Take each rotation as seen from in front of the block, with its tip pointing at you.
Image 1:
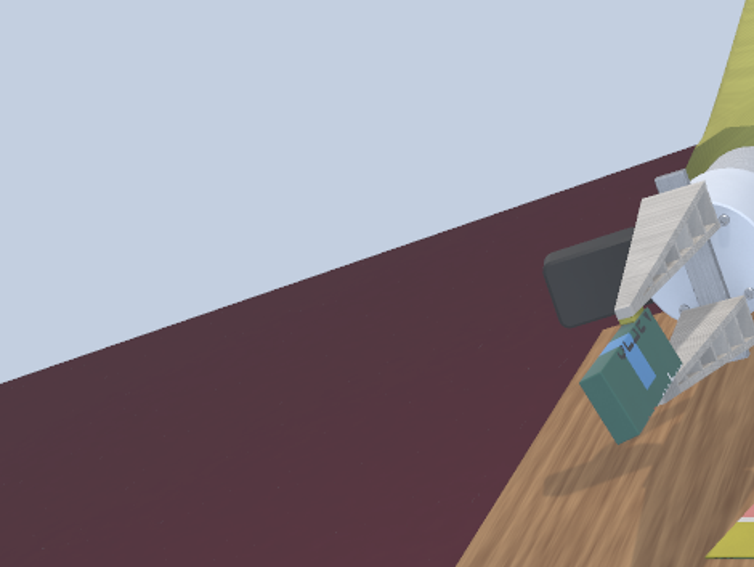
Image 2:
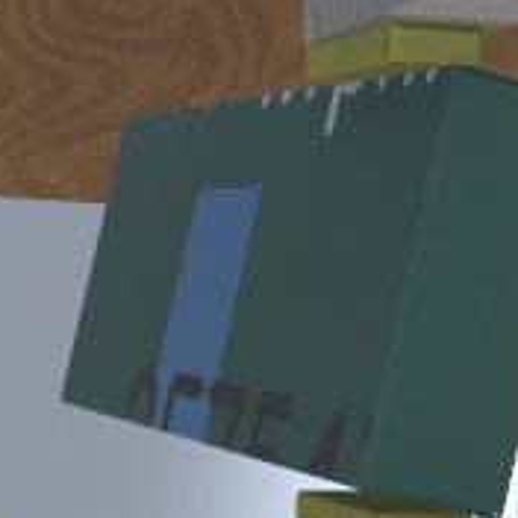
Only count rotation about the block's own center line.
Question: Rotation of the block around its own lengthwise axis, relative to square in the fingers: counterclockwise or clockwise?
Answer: Counterclockwise
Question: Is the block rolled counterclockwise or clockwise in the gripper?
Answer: Counterclockwise
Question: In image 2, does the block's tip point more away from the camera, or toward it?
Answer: Away
